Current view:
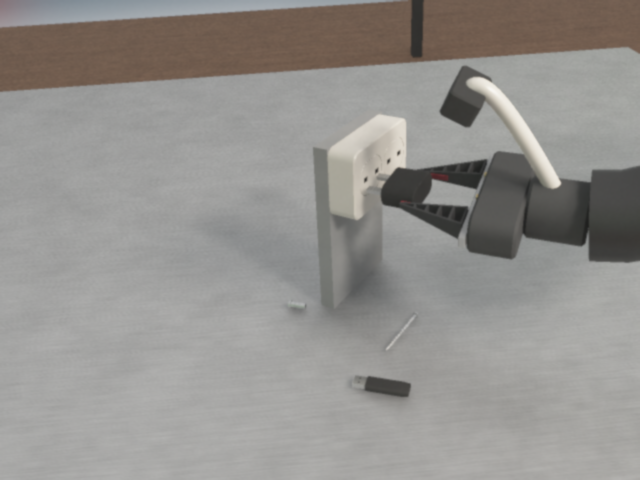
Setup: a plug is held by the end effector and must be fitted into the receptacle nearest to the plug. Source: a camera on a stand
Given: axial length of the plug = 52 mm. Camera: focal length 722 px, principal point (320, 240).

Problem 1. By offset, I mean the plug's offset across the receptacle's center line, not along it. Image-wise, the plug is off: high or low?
Low

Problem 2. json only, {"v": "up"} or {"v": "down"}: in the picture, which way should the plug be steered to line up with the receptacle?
{"v": "up"}

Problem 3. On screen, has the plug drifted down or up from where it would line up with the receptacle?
Down

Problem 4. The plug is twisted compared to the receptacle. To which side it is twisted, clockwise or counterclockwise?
Counterclockwise

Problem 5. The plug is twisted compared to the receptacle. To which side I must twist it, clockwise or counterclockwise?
Clockwise

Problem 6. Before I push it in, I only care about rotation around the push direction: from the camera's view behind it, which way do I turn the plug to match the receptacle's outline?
Clockwise

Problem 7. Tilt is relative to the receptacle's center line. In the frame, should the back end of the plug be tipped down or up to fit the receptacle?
down

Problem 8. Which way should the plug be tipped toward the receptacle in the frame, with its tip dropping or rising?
rising

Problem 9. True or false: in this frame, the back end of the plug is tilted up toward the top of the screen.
True
